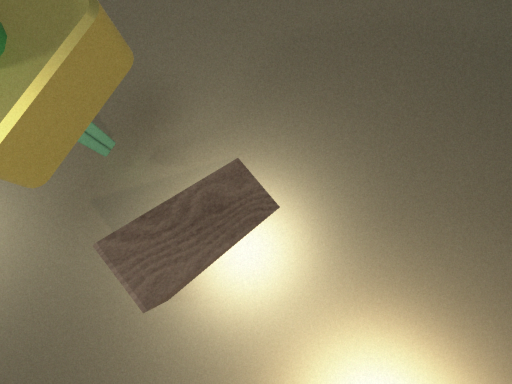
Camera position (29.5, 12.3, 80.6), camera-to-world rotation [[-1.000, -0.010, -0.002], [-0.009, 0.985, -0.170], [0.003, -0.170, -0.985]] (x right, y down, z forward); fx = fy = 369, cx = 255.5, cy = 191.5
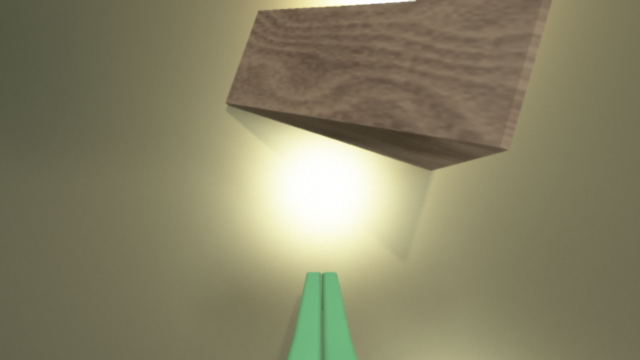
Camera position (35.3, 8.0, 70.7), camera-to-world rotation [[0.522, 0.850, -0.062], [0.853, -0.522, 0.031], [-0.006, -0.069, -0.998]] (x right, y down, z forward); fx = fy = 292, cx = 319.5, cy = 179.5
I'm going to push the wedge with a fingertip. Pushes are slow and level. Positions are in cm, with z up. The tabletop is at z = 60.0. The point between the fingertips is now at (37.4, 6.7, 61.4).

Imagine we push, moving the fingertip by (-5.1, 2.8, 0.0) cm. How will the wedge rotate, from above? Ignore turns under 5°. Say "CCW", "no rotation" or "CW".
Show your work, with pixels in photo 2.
The push goes from (321, 278) to (314, 96).
In photo 2, it goes mostly up.
The center of mass is at (381, 85).
The push's line passes left of the center of mass.
Pushing up, left of the center of mass, turns it clockwise.
Answer: CW
